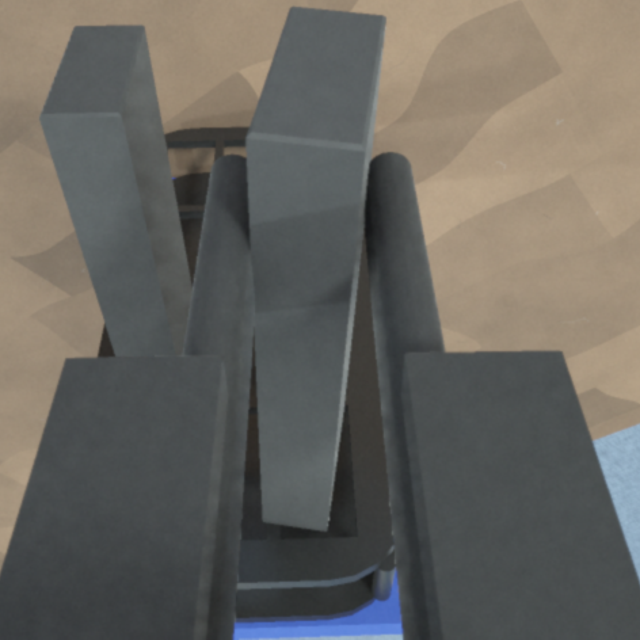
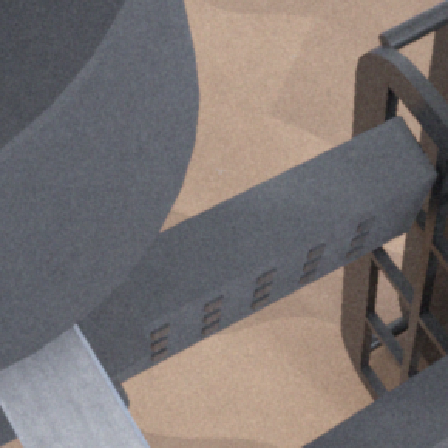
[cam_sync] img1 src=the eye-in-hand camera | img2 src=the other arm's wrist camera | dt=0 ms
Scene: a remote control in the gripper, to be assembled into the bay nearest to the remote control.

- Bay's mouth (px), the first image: (316,467)
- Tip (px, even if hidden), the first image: (305,463)
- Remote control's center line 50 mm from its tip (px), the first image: (311,342)
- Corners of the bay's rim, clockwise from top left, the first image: (279,406), (348,404), (357,537), (279,539)
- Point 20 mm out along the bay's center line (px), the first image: (315,424)
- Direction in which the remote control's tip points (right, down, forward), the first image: [-0.03, 0.67, 0.74]
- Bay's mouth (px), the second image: (406,161)
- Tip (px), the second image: (406,174)
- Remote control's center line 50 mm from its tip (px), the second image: (207,276)
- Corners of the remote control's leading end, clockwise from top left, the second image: (402,117), (437,172), (409,227), (378,176)
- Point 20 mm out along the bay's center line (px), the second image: (332,203)
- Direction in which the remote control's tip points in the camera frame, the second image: [0.84, -0.41, 0.35]
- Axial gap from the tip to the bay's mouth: 1.9 mm
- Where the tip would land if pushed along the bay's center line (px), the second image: (413,171)
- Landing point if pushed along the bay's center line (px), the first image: (305,467)
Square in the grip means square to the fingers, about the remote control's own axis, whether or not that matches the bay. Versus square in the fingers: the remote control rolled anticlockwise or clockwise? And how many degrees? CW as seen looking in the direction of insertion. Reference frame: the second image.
Clockwise, 9°
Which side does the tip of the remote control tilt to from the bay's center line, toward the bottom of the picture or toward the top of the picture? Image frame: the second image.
Down
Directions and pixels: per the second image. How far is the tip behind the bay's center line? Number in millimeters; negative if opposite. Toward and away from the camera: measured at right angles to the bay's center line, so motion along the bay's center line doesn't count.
-0.9
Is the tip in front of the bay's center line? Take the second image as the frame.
Yes
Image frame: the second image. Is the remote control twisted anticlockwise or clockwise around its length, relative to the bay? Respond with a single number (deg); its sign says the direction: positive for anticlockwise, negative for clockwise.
-10
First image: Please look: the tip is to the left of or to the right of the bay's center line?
Left
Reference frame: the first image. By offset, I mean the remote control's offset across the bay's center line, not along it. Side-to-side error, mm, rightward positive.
-2.7 mm
